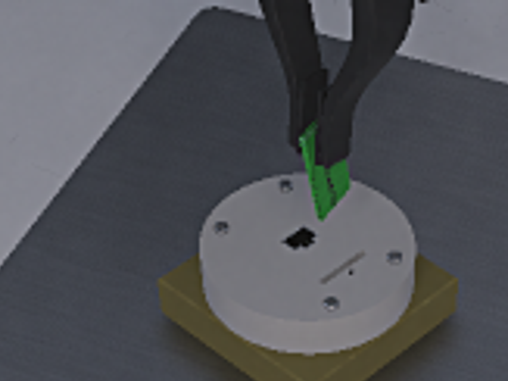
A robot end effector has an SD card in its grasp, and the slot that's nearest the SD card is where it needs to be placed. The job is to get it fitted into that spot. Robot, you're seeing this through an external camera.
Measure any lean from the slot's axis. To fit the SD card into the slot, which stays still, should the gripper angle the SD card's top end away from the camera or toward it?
Angle the top end 10 degrees toward the camera.

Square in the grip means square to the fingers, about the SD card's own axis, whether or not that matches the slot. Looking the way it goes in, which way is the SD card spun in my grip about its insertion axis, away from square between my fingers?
Counterclockwise

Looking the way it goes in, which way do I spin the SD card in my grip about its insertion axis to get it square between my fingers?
Clockwise

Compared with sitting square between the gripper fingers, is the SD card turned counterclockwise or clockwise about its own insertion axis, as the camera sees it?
Counterclockwise

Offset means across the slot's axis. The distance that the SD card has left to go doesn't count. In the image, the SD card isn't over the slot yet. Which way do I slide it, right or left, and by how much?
Right, 3.2 mm

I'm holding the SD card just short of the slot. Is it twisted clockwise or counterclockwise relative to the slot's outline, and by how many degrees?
Counterclockwise, 17 degrees.

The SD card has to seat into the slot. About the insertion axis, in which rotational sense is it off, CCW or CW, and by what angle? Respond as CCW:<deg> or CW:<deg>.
CCW:17

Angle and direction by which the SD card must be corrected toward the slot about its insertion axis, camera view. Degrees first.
17° clockwise

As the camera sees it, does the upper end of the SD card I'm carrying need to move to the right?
Yes

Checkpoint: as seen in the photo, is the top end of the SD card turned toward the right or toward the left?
left

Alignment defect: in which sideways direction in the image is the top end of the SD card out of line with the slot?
Left

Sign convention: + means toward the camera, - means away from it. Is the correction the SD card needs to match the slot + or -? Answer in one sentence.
The correction is +.

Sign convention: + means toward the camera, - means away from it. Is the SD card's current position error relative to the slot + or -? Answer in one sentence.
The error is -.

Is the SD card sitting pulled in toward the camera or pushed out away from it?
Pushed out away from the camera, 4.5 mm.
